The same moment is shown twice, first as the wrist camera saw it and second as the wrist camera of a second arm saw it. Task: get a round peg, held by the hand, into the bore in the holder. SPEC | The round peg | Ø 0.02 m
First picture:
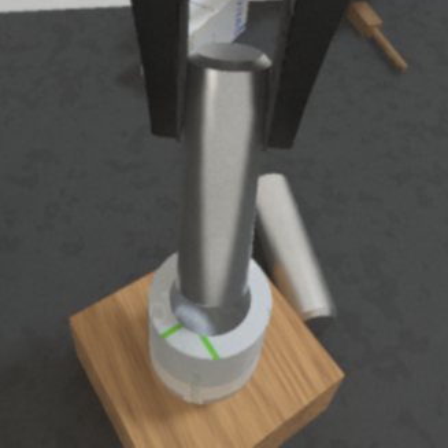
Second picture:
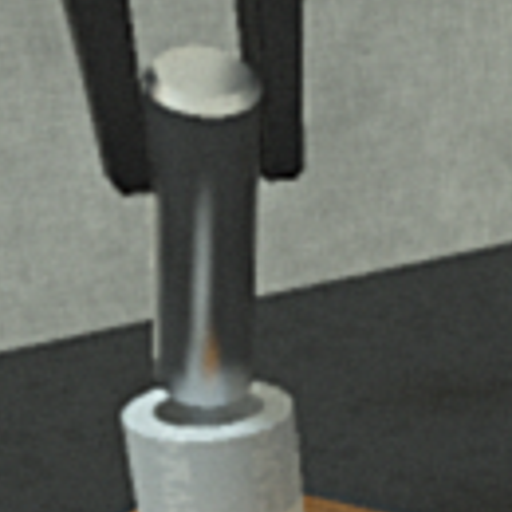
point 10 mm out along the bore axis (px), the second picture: x=202, y=361
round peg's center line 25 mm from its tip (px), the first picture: x=217, y=210
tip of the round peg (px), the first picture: x=211, y=288
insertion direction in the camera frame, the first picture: [-0.09, 0.70, 0.70]
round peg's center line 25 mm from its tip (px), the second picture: x=204, y=282
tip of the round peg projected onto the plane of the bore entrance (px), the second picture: x=208, y=407
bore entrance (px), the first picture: x=210, y=296
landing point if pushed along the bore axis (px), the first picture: x=210, y=297
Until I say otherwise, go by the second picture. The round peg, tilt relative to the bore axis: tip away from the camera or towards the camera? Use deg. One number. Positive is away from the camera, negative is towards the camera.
+23
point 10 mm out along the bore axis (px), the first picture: x=212, y=278
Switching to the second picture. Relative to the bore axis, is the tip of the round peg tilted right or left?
left
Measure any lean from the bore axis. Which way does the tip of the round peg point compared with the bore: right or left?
Left
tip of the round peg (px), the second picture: x=204, y=381
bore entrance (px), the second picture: x=208, y=407
